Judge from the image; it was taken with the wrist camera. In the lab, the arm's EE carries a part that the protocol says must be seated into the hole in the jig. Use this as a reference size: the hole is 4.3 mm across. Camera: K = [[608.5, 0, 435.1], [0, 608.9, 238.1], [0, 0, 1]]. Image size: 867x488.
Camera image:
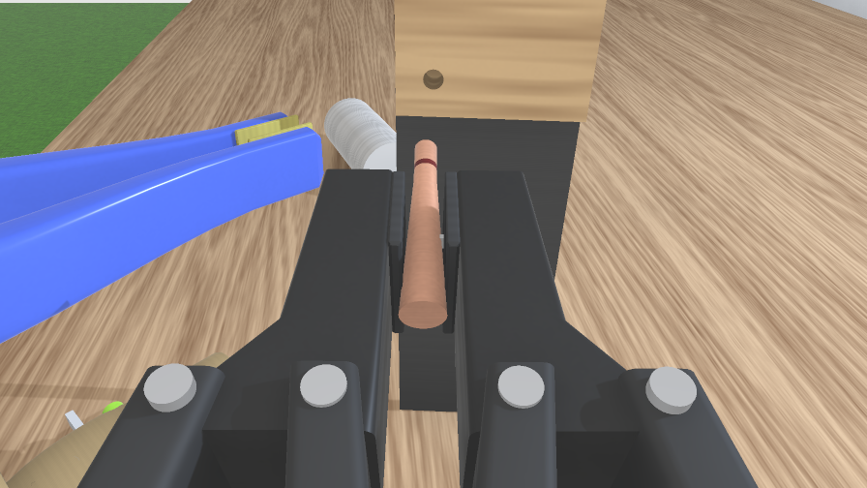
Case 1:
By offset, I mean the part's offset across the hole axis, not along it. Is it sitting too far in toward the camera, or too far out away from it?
Too far out away from it
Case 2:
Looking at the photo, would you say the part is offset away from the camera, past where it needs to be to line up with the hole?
Yes
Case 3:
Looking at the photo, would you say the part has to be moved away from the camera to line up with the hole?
No
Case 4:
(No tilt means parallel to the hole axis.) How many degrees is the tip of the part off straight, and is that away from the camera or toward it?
16°, toward the camera
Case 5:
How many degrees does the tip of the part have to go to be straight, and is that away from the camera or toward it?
16°, away from the camera
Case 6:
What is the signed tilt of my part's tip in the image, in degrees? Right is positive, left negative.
-4°
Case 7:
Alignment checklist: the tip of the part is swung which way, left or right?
left
